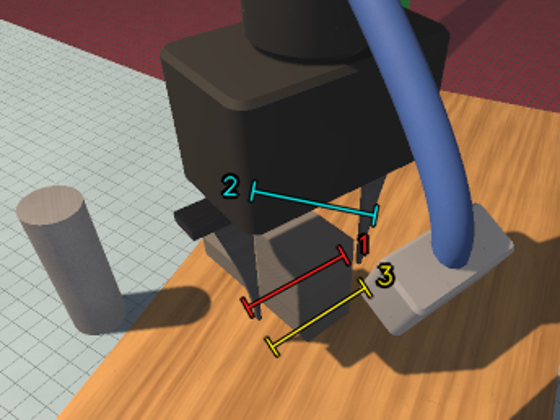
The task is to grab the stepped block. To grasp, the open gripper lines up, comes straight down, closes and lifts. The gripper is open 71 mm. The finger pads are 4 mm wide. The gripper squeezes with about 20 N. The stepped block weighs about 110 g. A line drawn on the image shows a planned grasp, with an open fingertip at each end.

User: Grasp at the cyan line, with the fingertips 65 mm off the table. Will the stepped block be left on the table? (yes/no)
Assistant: yes
